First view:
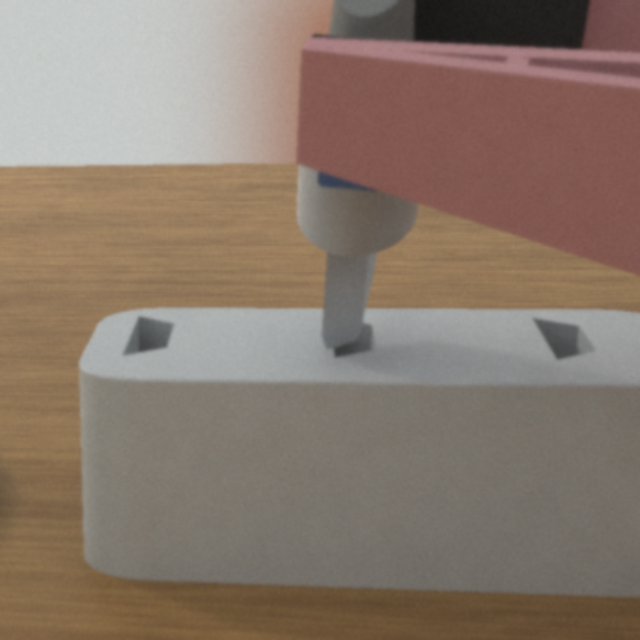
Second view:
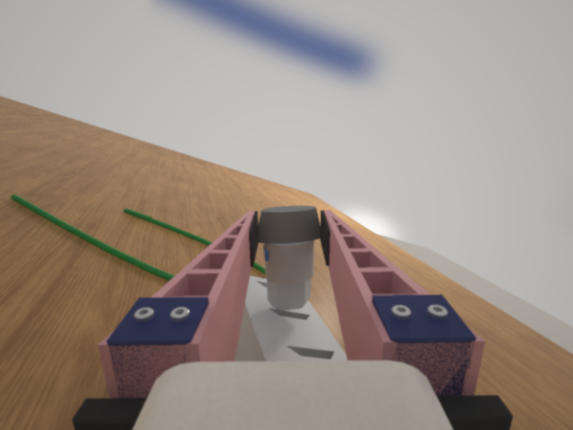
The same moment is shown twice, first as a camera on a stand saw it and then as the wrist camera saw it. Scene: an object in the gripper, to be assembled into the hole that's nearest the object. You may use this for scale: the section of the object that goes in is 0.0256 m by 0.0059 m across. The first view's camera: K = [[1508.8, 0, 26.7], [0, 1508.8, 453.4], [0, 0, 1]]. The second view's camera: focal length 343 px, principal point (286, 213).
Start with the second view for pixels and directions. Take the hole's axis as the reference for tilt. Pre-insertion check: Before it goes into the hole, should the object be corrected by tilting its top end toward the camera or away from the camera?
Its top end should be tilted 12° away from the camera.
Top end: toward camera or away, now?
toward
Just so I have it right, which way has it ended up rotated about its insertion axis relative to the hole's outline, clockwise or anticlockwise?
Clockwise
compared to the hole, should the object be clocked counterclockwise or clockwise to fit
counterclockwise
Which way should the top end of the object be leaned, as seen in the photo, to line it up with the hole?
Right
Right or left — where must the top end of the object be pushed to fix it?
It must be pushed to the right.
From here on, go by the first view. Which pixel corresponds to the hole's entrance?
(353, 336)
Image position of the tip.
(348, 317)
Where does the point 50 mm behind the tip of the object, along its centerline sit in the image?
(370, 38)
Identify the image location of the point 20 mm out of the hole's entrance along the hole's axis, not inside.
(357, 219)
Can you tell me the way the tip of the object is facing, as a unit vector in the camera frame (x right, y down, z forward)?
[0.07, 0.76, 0.64]
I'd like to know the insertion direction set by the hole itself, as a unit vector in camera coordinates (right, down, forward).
[0.04, 0.95, 0.32]
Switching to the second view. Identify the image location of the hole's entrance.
(291, 314)
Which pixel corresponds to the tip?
(290, 307)
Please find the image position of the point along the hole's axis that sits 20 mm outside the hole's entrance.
(303, 283)
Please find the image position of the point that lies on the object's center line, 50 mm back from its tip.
(289, 226)
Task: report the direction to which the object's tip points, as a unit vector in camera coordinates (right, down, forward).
[0.01, 0.95, 0.31]
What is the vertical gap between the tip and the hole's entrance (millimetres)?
3.9 mm
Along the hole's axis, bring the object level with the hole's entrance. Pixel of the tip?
(288, 313)
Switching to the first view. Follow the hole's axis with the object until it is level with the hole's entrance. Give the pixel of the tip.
(348, 339)
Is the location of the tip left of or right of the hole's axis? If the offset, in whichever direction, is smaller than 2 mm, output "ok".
ok
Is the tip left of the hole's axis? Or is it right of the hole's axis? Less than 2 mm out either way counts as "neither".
neither
